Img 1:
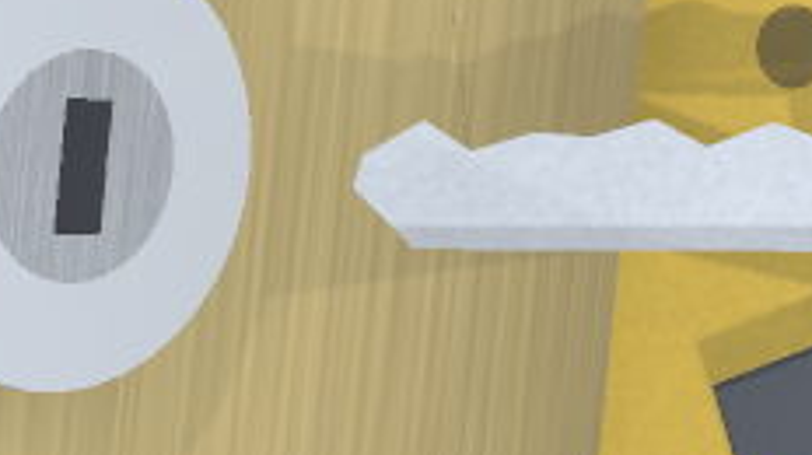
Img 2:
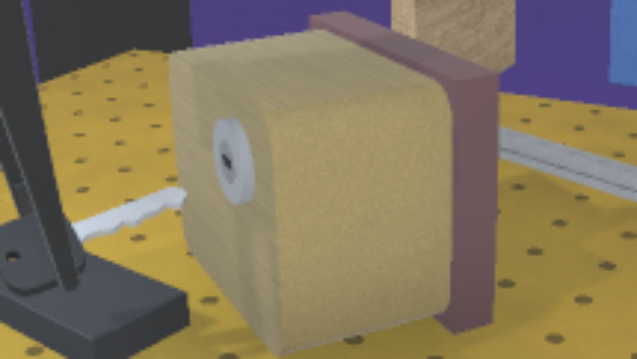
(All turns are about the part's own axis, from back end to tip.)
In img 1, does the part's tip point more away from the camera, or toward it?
away
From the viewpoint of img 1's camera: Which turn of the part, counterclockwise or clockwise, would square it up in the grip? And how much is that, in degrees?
counterclockwise, 30 deg
